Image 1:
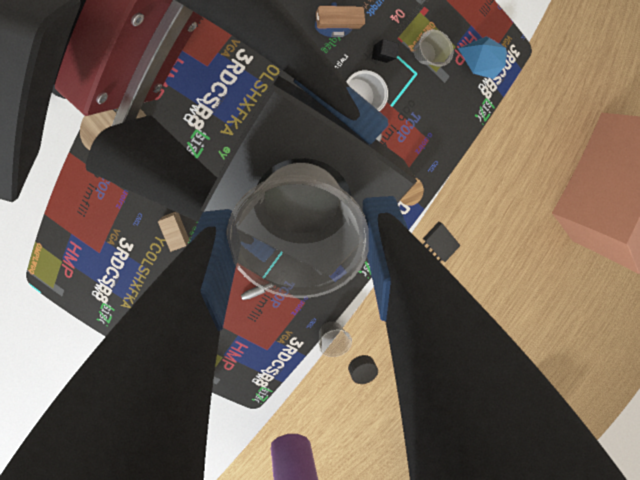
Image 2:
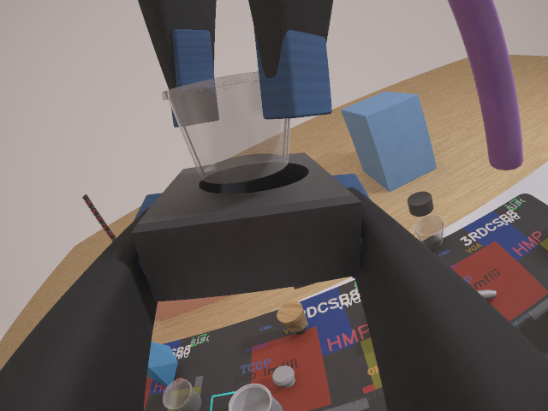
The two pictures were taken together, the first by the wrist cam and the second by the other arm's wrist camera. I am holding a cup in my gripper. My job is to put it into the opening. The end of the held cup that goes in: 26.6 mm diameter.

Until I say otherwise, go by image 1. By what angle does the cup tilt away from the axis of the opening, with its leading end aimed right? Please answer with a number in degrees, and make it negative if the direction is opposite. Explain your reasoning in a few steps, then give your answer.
Leading end at (301, 200)
20 mm back along its center line: (298, 232)
If it were straight, that would be at (300, 235)
The difference has a component of 1.6 px left
At about 3.54 px/mm, that's 1.6 / 3.54 = 0.5 mm
Its tail end leans asin(0.5 / 20) = 1° that way, so its leading end points right
Answer: 1
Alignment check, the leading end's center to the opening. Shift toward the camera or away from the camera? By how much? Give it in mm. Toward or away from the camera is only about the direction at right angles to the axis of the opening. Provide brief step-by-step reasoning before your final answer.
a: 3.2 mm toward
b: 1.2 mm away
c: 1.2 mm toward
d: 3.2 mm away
Image 1: leading end at (301, 200), opening at (302, 204)
Image 2: leading end at (243, 167), opening at (253, 175)
Let g be the gap along the axis, d the offset away from image 1's camera, and s the offset to the right in image 1
s ≈ -0.4 mm
In image 1 it looks -1.2 mm out along the axis: 0.5 g + 0.87 d = -1.2
In image 2 it looks 2.6 mm out along the axis: 0.97 g + 0.13 d + 0.21 s = 2.6
Solving: g = 3.2 mm, d = -3.2 mm
Answer: d
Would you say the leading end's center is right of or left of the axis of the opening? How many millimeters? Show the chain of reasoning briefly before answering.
Leading end at (301, 200), opening at (302, 204)
Gap along the axis ≈ 3.2 mm
Pushed straight in, it lands at (301, 195)
Its miss has a component of 1.2 px left
Scale that way ≈ 2.91 px/mm
Offset = 1.2 / 2.91 = 0.4 mm
Answer: Left, 0.4 mm
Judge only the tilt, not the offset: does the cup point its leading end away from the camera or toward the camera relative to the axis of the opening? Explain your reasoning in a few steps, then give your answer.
If it were straight, the cup would be seen about 30° from end-on
It's seen about 27° from end-on
Its tail end leans 30 - 27 = 3° toward the camera, so its leading end points away from the camera
Answer: Away
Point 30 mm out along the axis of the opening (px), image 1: (300, 259)
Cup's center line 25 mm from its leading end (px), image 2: (229, 84)
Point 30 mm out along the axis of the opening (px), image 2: (241, 78)
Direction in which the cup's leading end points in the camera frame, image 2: [0.14, 0.90, 0.41]
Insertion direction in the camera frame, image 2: [0.11, 0.92, 0.37]
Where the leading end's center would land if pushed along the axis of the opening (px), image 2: (245, 178)
